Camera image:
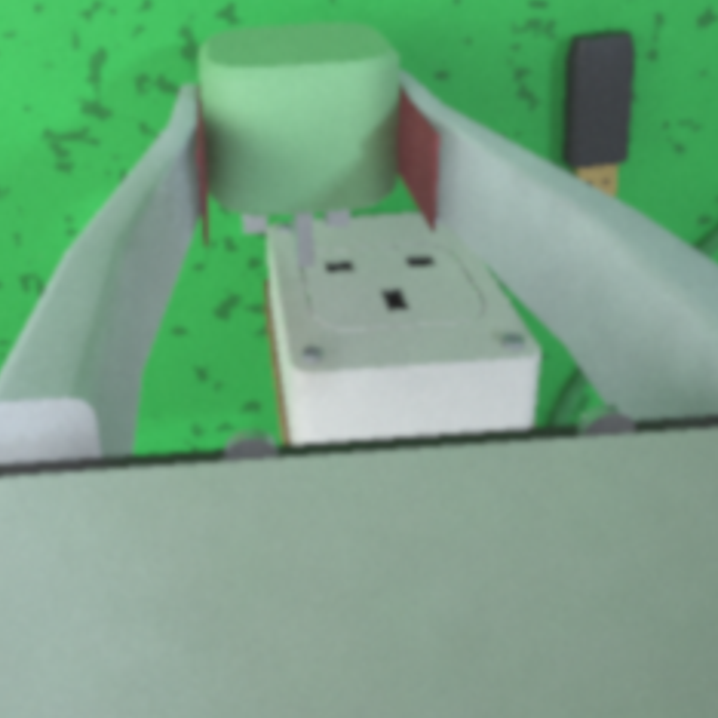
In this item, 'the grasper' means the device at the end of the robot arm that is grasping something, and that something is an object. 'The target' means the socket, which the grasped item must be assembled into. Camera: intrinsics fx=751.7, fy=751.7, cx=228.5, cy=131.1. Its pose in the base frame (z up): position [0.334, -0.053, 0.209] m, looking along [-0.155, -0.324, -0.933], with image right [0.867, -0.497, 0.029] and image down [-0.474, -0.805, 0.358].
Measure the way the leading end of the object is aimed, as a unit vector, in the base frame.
[-0.44, -0.90, 0.00]
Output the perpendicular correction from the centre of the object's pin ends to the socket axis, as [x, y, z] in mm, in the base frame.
[19.8, -9.8, 2.8]
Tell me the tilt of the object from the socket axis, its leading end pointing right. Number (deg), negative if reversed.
0
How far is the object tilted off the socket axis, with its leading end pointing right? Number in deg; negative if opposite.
0
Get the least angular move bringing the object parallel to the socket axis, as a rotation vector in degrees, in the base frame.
[0, 0, 0]
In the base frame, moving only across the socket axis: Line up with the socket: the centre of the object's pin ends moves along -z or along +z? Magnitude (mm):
2.8 mm +z
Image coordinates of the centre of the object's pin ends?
(300, 244)
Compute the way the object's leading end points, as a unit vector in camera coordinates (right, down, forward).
[0.06, 0.93, 0.36]
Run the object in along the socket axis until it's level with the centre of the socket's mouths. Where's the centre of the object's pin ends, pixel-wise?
(301, 283)
